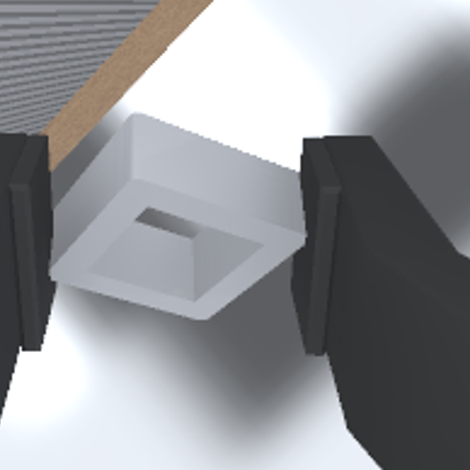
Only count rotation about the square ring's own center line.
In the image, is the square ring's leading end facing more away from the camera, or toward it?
Away

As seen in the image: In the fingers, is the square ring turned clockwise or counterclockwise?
Clockwise

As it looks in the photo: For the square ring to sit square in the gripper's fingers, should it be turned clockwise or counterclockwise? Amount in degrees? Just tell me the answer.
Counterclockwise, 30.2°

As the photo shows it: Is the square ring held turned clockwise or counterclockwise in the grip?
Clockwise
